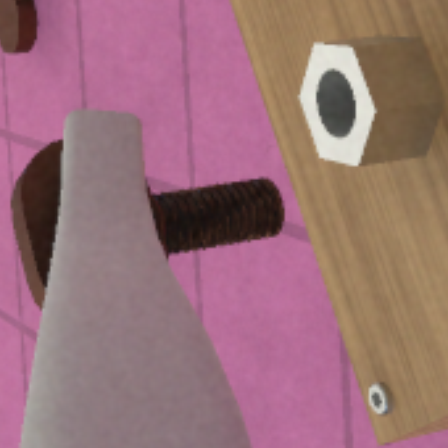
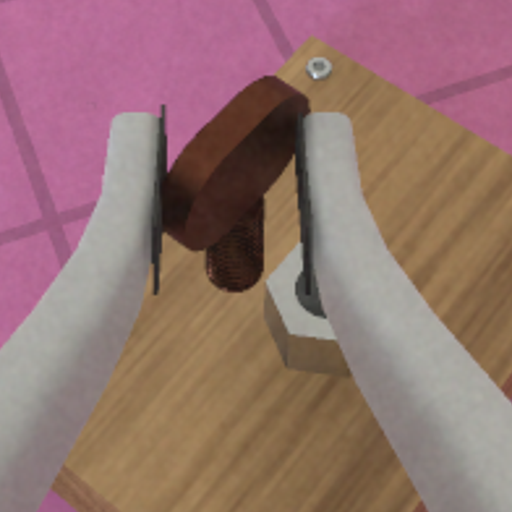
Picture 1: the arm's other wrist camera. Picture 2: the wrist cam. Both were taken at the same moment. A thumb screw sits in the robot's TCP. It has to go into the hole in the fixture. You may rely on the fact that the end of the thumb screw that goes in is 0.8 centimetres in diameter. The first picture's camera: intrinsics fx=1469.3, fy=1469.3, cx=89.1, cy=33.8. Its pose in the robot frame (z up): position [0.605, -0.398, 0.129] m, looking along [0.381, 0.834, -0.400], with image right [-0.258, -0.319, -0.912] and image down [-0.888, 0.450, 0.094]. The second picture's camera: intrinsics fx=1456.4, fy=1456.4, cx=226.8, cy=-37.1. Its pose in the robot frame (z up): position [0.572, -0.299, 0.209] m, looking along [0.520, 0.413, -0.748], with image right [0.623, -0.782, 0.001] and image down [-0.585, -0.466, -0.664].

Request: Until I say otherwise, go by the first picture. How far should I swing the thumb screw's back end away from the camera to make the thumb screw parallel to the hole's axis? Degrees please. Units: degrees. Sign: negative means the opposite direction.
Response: -1

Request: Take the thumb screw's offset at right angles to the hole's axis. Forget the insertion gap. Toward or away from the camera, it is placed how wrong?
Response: Too far away from the camera

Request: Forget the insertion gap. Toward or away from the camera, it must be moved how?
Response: Toward the camera
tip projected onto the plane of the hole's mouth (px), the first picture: [326, 197]
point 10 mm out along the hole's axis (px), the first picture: [268, 112]
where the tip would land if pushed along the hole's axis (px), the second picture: [233, 299]
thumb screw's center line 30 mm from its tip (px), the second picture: [234, 139]
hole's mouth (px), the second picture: [326, 289]
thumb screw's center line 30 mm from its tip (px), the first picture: [52, 241]
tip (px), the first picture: [269, 207]
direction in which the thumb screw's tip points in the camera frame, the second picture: [0.00, 0.67, 0.74]
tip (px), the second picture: [234, 268]
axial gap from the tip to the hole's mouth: 9 mm
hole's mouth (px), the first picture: [335, 103]
